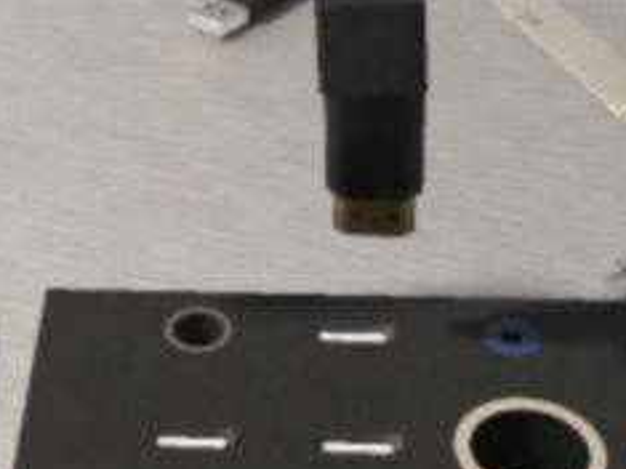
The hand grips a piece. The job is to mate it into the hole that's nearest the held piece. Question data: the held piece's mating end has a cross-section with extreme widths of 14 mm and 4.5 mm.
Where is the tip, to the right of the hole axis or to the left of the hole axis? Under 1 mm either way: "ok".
right
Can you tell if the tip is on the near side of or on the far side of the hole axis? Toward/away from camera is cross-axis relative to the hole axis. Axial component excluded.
near side
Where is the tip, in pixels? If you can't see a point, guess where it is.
x=373, y=229
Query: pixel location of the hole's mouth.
x=352, y=333
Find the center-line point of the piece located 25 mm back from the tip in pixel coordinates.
x=374, y=108
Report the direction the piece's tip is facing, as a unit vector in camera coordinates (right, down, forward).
[0.08, 0.89, 0.45]
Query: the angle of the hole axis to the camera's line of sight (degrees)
50 degrees
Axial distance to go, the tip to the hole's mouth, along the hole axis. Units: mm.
25 mm
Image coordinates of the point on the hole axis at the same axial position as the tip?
x=352, y=220
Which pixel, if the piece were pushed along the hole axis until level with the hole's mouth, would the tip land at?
x=373, y=342
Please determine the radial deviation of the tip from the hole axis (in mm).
4 mm
